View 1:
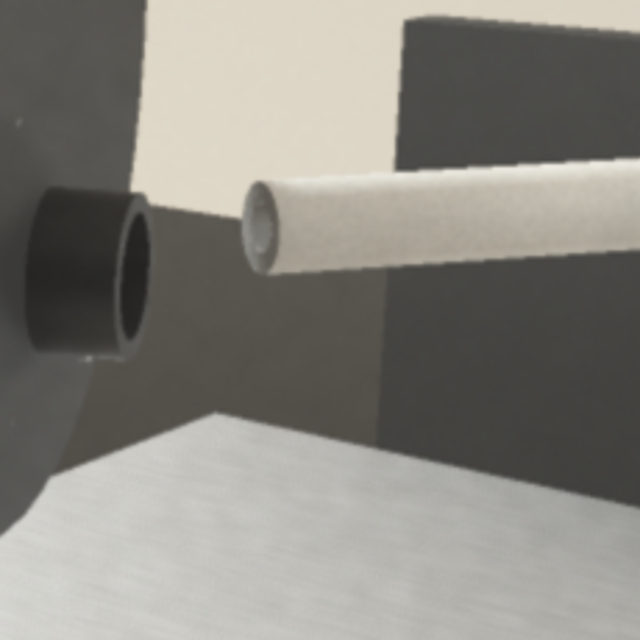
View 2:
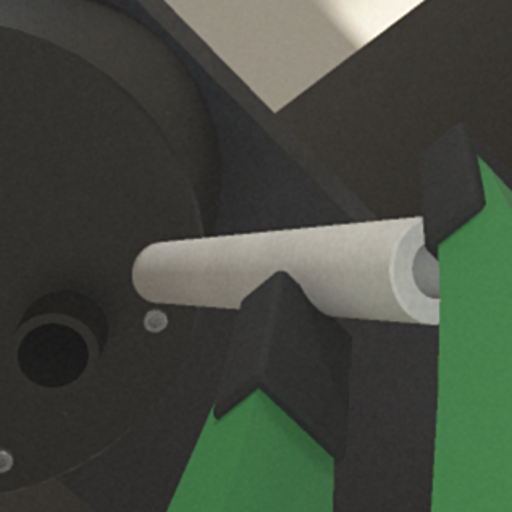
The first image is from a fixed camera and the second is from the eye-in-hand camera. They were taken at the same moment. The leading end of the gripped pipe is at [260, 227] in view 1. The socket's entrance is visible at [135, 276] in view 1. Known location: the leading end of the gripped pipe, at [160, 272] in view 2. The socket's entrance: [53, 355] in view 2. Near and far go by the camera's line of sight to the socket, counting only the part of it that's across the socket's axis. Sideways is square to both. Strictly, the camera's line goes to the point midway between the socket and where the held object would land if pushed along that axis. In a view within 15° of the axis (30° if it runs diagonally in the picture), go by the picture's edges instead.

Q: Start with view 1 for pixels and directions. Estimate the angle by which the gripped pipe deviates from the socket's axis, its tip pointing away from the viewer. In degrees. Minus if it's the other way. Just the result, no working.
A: -33
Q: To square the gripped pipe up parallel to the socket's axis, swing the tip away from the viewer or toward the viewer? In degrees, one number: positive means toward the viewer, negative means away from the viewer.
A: -33
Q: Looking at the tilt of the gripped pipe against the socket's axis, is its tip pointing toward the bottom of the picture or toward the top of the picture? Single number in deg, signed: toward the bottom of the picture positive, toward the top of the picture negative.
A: 7
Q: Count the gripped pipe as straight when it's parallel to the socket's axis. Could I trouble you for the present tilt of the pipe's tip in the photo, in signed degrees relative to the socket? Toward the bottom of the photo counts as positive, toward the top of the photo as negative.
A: +7°
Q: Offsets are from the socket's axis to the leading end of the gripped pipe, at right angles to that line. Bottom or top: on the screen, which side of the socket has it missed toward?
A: top
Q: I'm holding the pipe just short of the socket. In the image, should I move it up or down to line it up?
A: down
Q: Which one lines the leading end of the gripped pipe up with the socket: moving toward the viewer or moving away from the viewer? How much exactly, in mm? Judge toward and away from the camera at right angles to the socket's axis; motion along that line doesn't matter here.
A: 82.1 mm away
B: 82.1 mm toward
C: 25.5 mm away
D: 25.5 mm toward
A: D
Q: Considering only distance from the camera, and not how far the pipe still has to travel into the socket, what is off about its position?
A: It is too far from the camera
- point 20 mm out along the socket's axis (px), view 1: [356, 293]
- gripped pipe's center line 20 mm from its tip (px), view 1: [440, 216]
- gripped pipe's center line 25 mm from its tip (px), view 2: [213, 271]
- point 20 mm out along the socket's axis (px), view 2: [21, 426]
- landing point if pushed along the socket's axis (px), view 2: [165, 254]
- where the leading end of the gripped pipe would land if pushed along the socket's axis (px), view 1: [194, 223]
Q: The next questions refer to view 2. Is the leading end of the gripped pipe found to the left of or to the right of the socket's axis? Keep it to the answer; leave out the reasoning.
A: right
